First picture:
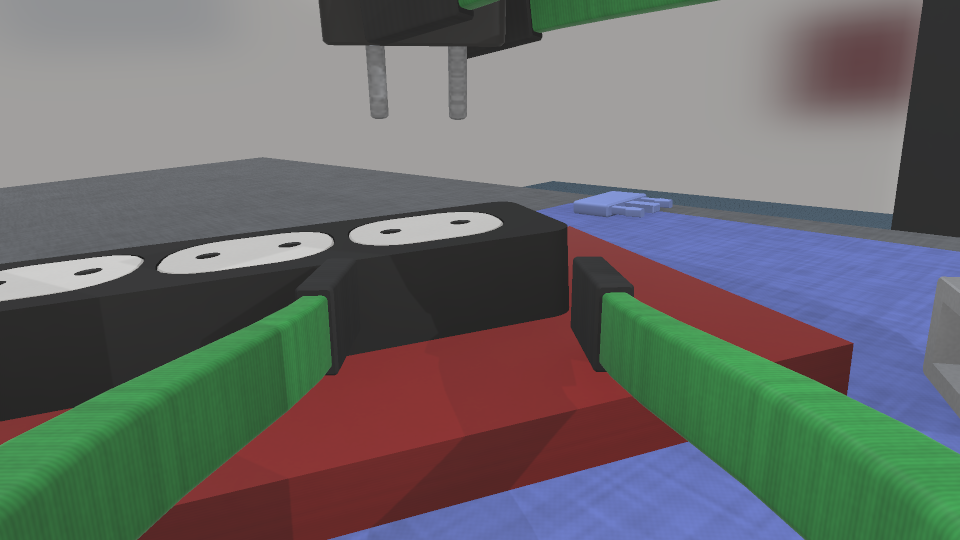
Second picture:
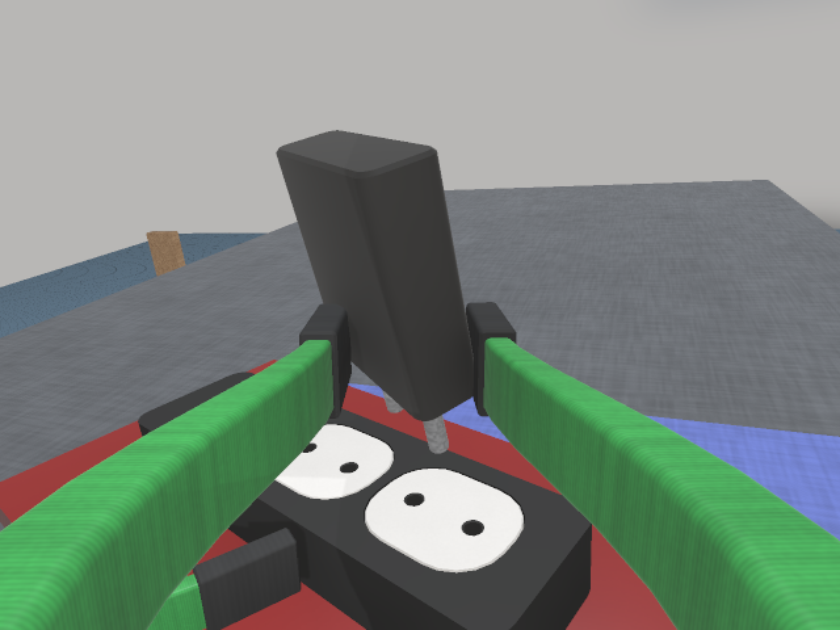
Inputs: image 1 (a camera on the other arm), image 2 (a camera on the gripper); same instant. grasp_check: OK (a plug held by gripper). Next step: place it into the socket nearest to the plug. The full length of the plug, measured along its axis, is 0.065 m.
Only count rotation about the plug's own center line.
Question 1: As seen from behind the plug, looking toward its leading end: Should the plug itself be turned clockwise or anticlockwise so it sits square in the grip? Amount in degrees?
clockwise, 31°
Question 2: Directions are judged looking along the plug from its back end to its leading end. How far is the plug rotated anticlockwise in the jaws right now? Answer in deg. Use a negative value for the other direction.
31
